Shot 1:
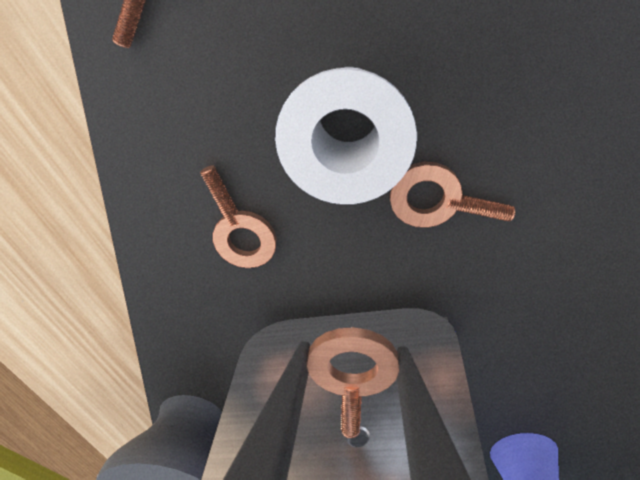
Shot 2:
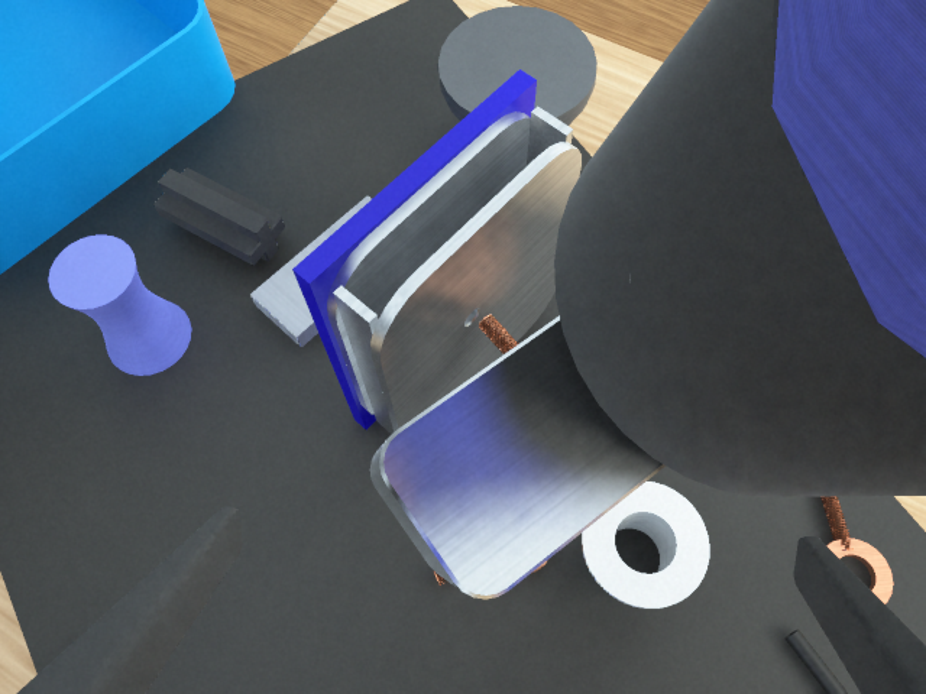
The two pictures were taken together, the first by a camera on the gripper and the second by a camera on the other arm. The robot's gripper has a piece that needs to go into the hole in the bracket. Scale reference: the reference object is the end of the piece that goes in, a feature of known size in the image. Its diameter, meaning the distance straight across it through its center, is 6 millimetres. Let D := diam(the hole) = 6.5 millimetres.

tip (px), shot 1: (350, 429)
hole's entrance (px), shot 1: (358, 436)
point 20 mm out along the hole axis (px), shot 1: (347, 396)
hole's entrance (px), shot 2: (472, 317)
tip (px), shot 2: (485, 320)
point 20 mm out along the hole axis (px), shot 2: (519, 354)
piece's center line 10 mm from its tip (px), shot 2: (504, 342)
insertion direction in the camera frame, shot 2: [-0.74, -0.60, 0.30]
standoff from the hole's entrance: 4.1 mm
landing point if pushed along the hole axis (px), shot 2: (475, 313)
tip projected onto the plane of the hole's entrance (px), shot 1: (352, 437)
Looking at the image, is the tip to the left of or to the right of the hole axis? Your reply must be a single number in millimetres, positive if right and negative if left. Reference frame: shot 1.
-1.7
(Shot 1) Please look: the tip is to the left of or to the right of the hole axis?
left
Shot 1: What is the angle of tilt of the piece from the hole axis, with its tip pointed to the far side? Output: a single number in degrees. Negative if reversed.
6
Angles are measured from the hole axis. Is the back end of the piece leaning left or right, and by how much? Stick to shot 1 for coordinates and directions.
Right, 10°
